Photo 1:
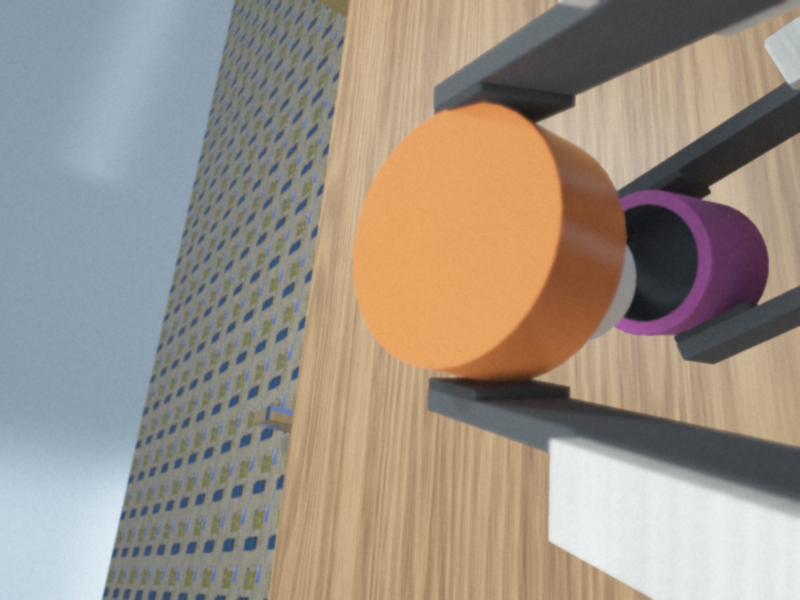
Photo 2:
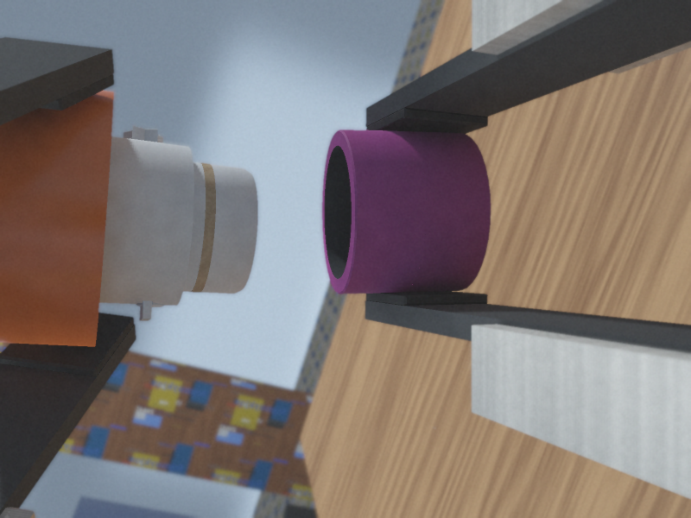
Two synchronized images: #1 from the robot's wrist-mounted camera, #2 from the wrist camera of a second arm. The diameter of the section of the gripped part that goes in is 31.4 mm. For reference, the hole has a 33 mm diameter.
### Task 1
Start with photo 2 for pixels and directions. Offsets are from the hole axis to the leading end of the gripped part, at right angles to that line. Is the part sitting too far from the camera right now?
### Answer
Yes

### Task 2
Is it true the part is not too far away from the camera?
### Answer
No

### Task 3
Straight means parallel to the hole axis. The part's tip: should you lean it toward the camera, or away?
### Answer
toward

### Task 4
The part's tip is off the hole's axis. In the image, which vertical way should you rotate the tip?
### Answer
Up

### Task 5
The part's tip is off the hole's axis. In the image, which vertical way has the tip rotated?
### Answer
Down
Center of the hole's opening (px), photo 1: (642, 263)
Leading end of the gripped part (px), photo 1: (582, 284)
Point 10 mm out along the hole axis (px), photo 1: (621, 261)
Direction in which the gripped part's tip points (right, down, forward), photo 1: [0.70, 0.17, 0.70]
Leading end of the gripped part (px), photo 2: (243, 231)
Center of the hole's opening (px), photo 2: (336, 212)
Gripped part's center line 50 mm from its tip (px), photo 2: (19, 212)
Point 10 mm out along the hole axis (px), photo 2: (296, 212)
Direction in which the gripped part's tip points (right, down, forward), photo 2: [0.92, 0.07, 0.38]
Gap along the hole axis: 23 mm
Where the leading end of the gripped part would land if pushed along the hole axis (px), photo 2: (331, 231)
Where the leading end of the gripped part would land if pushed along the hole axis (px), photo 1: (632, 287)
